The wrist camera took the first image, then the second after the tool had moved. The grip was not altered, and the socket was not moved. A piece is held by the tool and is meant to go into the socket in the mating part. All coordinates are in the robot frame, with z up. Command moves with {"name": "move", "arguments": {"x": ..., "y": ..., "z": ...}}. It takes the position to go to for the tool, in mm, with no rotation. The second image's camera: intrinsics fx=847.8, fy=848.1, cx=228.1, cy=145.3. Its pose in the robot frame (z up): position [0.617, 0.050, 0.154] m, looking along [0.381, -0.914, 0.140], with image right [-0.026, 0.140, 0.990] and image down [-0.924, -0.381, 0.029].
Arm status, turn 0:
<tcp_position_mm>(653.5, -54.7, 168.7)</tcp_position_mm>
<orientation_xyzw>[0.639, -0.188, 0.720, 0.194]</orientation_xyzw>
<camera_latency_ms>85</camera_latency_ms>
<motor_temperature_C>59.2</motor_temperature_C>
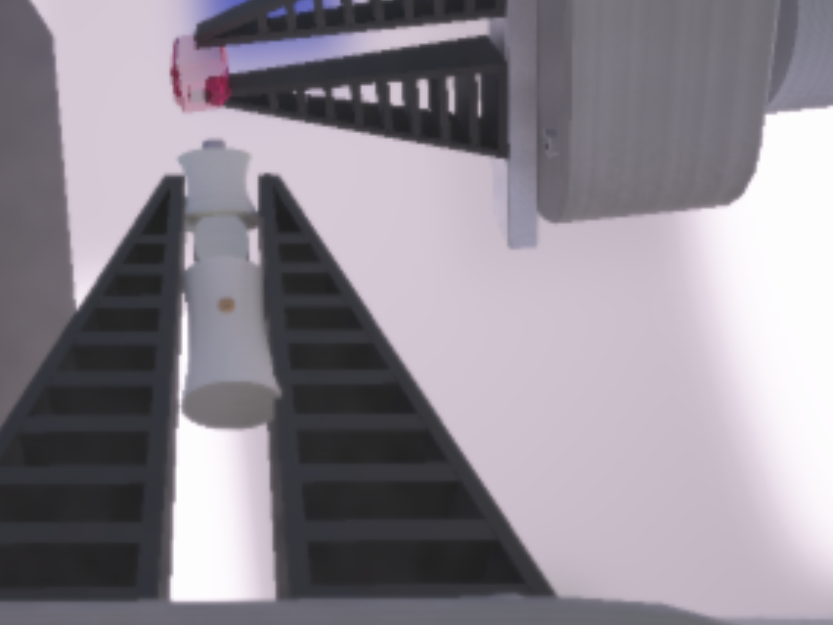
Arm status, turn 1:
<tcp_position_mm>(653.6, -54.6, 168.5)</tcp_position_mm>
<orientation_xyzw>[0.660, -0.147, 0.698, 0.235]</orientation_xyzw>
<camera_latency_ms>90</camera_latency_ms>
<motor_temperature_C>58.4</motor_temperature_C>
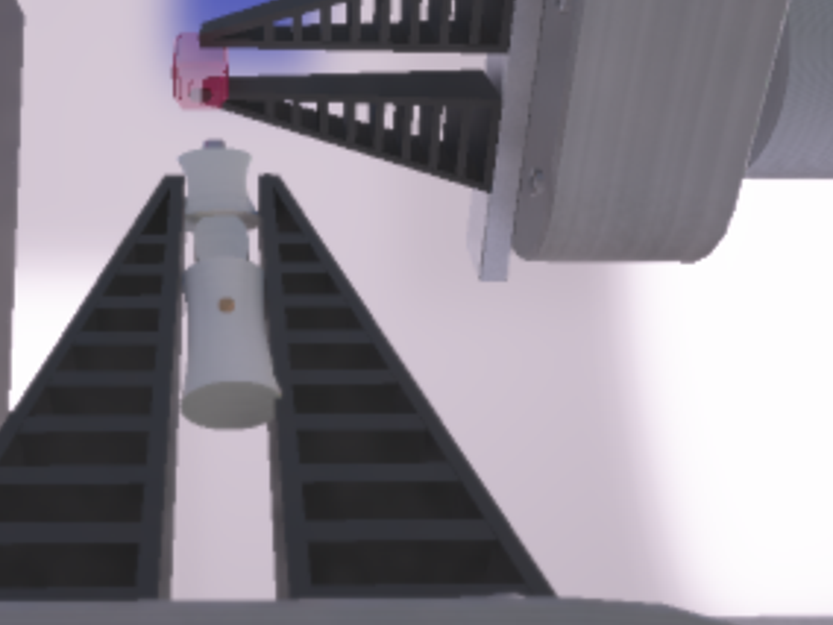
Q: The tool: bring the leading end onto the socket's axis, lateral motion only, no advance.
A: {"name": "move", "arguments": {"x": 653.7, "y": -54.8, "z": 166.2}}
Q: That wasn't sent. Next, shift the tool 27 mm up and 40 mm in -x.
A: {"name": "move", "arguments": {"x": 613.6, "y": -54.6, "z": 195.5}}
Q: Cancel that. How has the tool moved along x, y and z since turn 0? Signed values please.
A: (0.1, 0.1, -0.2)
